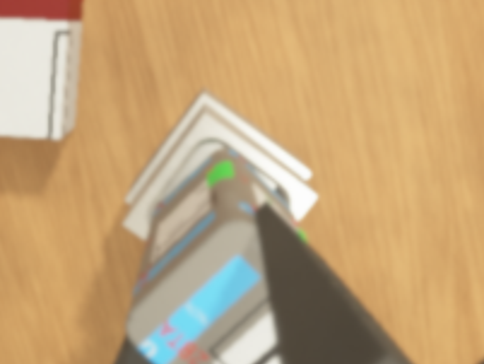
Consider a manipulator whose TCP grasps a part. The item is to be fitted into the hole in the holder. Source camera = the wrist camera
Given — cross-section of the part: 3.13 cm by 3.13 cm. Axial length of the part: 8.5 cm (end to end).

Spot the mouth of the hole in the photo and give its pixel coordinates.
(219, 210)
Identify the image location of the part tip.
(223, 218)
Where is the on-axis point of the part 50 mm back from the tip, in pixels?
(229, 271)
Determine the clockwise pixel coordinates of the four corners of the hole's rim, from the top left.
(208, 136), (293, 199), (229, 281), (145, 221)
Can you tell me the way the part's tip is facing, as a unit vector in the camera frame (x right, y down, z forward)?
[0.00, -0.31, 0.95]
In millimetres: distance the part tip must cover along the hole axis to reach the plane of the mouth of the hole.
Can't tell exactly from nearly end-on: roughly 18 to 44 mm. A side view would settle it.
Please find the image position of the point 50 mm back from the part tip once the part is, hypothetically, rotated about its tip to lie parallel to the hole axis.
(229, 271)
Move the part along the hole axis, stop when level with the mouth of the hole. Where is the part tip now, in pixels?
(222, 201)
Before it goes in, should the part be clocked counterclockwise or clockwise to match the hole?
counterclockwise
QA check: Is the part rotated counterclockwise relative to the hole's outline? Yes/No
No
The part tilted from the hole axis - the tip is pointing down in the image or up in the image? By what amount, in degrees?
0°
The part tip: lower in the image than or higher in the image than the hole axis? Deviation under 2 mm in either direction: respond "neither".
Higher
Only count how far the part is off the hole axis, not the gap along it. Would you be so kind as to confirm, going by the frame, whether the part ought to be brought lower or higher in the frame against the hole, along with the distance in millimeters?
Lower, 3 mm
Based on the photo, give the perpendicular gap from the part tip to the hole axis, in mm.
3 mm
